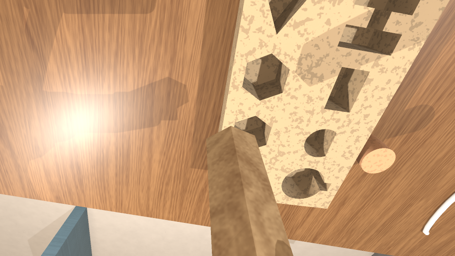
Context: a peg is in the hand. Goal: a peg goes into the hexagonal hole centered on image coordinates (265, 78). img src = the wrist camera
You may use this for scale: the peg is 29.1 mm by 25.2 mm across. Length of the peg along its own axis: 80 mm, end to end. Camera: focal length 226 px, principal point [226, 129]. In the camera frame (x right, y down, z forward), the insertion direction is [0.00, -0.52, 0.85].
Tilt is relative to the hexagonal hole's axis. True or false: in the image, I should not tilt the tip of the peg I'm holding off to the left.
True
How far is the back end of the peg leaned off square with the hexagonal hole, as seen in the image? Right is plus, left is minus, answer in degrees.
5°
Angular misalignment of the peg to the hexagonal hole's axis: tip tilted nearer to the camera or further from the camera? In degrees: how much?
Nearer, 7 degrees
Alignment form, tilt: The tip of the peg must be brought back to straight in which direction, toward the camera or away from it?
The tip must be brought back 7° away from the camera.
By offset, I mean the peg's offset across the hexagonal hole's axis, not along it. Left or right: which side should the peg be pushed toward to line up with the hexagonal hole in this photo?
right
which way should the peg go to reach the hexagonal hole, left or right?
right
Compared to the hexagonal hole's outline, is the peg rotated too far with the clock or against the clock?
against
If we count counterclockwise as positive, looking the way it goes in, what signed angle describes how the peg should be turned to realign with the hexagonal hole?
-9°
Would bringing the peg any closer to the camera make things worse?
No
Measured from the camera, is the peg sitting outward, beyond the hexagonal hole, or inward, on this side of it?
Outward
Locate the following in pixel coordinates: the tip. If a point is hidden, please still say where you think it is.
[230, 146]
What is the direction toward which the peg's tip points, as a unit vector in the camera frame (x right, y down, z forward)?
[-0.10, -0.61, 0.79]
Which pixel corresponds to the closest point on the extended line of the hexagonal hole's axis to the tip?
[278, 108]
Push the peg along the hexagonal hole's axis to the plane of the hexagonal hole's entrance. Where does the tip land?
[229, 109]
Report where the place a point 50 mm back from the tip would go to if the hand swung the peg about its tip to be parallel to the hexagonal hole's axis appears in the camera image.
[231, 230]
